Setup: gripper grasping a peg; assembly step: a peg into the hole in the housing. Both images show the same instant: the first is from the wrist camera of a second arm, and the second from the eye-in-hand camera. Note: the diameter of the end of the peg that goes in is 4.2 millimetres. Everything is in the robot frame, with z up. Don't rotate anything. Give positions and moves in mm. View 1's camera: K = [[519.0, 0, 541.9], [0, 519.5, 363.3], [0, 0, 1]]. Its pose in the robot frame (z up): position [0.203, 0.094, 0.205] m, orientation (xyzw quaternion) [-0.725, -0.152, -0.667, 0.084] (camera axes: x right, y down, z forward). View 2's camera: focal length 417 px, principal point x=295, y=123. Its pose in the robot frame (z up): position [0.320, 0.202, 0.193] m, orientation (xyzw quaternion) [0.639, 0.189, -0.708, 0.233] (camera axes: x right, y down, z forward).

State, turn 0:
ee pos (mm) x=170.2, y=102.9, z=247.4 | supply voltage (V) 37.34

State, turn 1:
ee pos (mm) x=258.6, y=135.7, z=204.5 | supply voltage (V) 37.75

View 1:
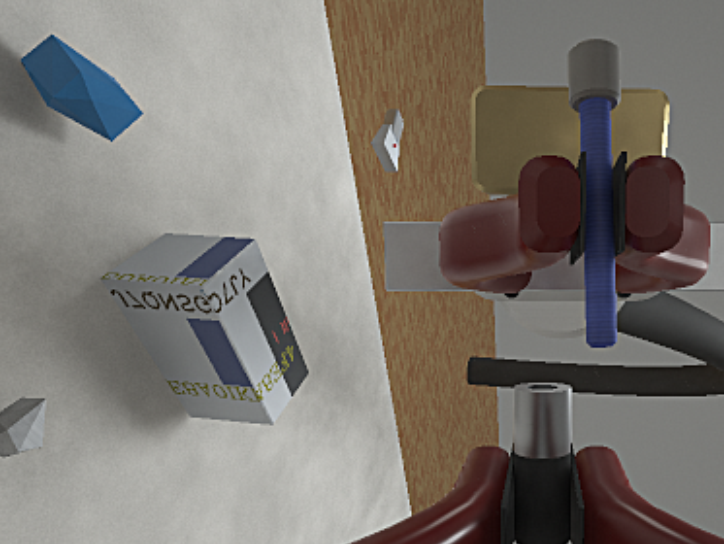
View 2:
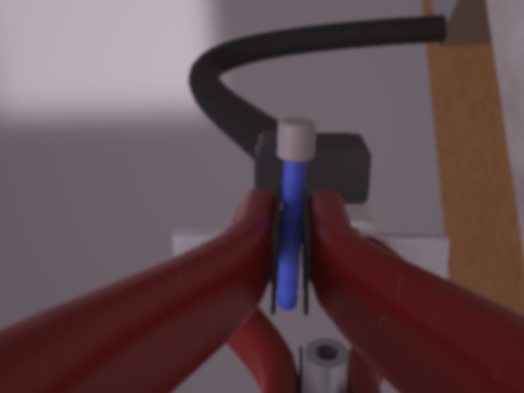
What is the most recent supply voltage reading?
37.75 V

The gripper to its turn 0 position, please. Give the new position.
x=170.2, y=102.9, z=247.4
